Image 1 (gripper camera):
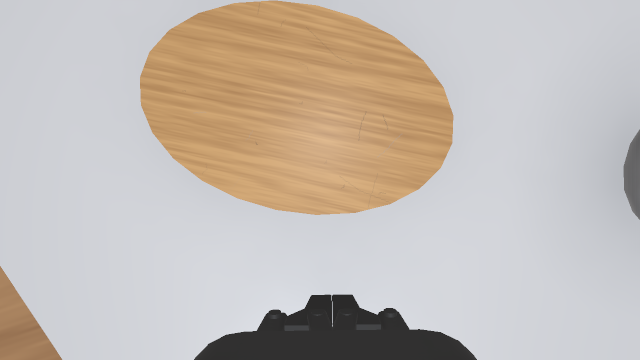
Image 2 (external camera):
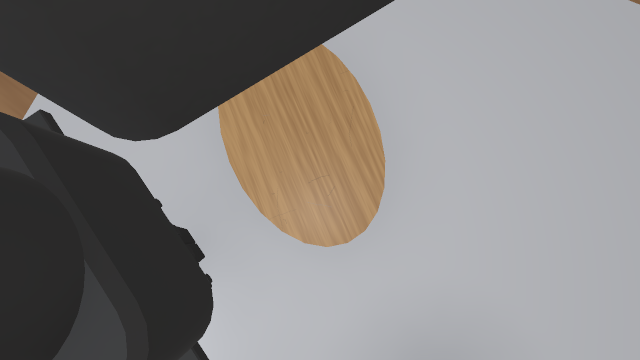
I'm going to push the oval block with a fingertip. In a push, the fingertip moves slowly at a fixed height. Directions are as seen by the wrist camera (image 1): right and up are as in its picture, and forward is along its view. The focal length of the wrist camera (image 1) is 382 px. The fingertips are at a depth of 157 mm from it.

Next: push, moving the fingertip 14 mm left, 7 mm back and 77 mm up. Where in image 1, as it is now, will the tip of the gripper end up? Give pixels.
(297, 119)

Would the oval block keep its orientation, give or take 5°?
Yes
